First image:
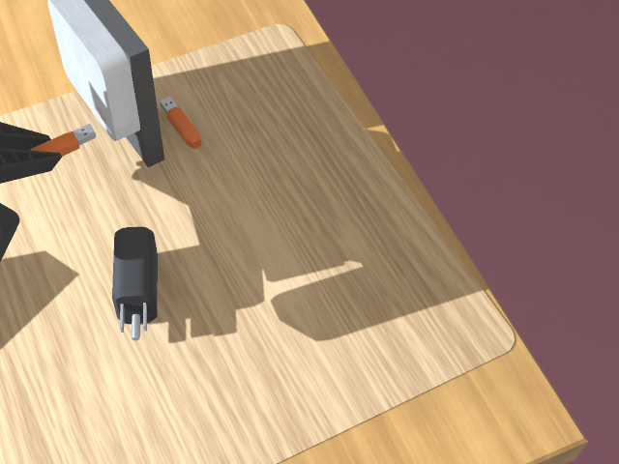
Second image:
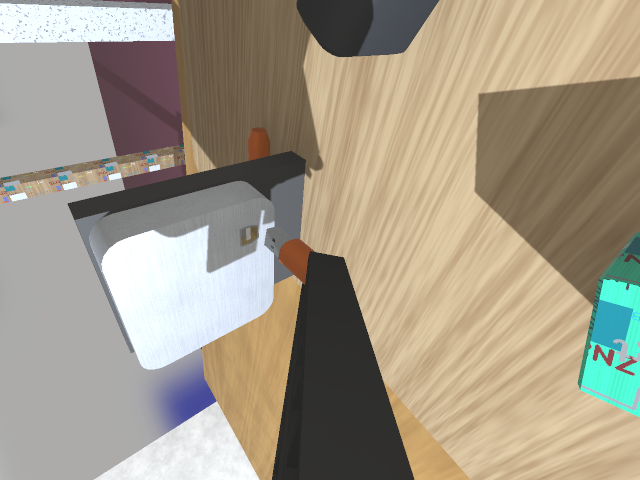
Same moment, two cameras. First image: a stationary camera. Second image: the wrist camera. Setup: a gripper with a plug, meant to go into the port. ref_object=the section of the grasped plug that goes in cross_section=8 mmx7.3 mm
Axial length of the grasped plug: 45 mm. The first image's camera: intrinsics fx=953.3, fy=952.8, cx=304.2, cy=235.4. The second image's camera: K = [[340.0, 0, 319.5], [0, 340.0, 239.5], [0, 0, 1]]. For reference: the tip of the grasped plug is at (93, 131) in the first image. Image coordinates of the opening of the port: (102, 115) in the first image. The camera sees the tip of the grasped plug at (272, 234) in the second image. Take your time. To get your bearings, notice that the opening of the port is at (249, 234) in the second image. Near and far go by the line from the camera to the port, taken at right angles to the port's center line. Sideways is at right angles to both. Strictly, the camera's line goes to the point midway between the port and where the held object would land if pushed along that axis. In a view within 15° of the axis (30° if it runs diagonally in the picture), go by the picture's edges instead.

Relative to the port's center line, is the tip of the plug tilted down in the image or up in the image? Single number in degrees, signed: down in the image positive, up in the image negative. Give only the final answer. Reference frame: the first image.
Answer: 0

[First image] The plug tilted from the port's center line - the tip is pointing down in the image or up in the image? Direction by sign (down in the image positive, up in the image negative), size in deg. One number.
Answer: 0

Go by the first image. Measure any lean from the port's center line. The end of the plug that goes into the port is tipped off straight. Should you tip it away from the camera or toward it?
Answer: away

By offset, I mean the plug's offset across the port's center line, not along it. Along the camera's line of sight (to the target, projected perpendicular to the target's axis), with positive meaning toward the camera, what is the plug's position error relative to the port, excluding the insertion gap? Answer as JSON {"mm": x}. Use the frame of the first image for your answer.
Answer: {"mm": -2.1}

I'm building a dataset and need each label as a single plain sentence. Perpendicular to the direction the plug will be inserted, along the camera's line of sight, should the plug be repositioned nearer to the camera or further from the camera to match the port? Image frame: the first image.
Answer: It should be repositioned nearer to the camera.

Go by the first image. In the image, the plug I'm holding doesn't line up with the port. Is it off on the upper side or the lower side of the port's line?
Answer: lower

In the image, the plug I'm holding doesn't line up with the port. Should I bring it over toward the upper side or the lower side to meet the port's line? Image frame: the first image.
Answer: upper

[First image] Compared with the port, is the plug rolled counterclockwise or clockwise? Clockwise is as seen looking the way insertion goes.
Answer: clockwise

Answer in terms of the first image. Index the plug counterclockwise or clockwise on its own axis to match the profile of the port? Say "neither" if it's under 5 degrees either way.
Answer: counterclockwise

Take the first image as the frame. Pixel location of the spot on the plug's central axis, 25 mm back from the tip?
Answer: (56, 148)

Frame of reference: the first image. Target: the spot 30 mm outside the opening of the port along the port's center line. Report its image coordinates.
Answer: (57, 135)

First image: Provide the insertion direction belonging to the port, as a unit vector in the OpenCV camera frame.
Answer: [0.83, -0.44, 0.34]

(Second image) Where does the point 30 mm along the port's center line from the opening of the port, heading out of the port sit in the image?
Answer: (289, 274)

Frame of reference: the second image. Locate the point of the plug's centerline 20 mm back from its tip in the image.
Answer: (302, 260)

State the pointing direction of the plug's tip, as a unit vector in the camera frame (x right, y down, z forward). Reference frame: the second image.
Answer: [-0.66, -0.52, 0.54]

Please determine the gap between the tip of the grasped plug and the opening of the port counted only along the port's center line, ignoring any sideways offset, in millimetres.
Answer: 8.9 mm

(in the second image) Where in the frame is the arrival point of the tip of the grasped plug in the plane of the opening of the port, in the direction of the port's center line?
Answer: (260, 224)

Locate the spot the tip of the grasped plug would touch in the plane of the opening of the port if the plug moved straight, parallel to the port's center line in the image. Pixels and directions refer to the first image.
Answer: (106, 125)

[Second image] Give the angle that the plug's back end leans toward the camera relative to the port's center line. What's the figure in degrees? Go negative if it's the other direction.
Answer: -2

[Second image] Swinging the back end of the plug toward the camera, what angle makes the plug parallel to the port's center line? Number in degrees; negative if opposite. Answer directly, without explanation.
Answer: 2

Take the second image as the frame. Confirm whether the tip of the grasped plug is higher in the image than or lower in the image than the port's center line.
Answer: higher

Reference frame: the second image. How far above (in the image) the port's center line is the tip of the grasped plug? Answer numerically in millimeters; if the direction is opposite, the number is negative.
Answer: 6.8
